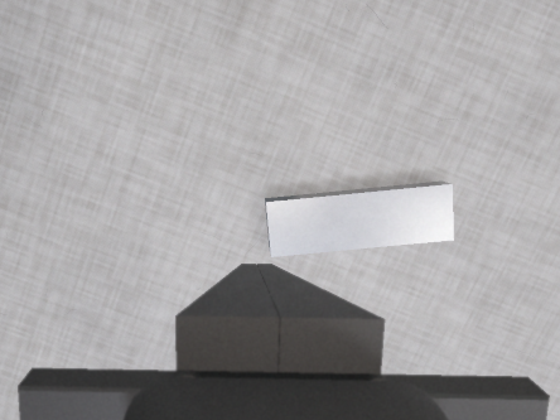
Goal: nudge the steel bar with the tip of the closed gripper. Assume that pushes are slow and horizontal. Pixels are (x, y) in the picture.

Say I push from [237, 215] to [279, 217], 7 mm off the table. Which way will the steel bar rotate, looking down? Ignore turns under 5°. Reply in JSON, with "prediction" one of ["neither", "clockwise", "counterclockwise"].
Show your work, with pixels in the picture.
In the picture, it goes mostly right.
The center of mass is at [357, 218].
The push's line passes through the center of mass.
Pushing right, through the center of mass, slides it with almost no turn.
Answer: {"prediction": "neither"}
